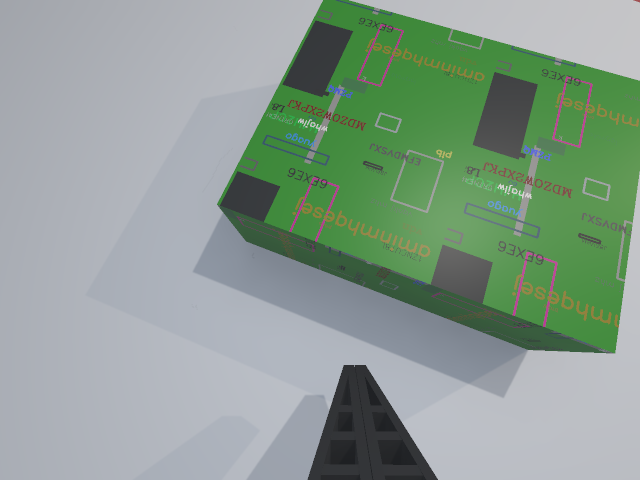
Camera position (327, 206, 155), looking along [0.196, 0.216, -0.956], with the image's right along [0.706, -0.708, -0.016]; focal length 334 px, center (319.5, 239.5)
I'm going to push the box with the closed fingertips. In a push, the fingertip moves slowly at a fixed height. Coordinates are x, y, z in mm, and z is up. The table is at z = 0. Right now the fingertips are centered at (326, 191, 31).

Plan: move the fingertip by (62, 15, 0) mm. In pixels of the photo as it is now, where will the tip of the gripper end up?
(435, 229)

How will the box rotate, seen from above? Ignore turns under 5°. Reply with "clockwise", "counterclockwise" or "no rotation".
counterclockwise

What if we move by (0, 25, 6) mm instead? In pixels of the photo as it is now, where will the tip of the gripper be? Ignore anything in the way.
(302, 323)

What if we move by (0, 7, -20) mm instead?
(337, 359)

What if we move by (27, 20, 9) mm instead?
(367, 278)
